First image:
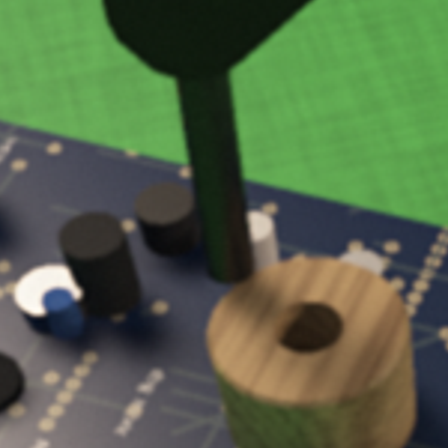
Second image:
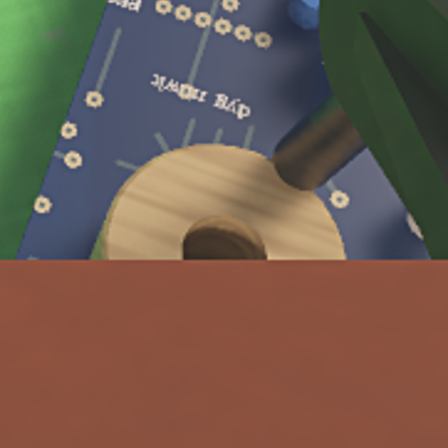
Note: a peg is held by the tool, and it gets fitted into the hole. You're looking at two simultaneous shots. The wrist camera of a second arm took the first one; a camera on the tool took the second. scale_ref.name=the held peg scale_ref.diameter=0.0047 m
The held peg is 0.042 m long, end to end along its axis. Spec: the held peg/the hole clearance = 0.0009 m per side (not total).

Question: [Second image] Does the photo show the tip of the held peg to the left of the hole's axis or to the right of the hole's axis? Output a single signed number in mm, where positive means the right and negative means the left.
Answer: 6.8

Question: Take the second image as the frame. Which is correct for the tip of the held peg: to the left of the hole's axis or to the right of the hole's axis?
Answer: right

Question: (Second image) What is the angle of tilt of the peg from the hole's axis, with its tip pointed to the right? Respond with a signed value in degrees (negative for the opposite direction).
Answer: -6

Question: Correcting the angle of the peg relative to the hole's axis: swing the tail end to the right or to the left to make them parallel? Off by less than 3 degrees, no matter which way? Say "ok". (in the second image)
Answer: left

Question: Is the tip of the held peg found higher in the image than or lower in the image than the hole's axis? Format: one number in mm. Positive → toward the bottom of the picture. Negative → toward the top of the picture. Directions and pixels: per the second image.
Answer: -7.1

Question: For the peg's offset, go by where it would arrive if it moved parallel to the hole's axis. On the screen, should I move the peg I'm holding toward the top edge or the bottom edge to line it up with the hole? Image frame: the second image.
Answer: bottom

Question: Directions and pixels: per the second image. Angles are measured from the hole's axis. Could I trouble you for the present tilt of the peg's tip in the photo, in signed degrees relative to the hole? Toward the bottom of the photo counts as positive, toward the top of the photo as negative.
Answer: -2°

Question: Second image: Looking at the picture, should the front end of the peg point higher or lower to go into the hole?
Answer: lower
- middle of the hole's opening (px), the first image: (308, 327)
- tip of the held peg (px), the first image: (230, 269)
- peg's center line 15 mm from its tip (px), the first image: (209, 122)
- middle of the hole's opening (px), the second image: (224, 255)
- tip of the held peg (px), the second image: (302, 162)
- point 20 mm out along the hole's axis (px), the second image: (282, 165)
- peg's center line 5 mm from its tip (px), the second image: (324, 141)
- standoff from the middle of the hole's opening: 1.1 mm
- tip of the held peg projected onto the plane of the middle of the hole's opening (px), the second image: (298, 167)
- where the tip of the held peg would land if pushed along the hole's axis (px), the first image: (232, 278)

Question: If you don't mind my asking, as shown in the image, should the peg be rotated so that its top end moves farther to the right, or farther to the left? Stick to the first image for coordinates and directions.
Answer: Its top end should move 3° farther to the left.
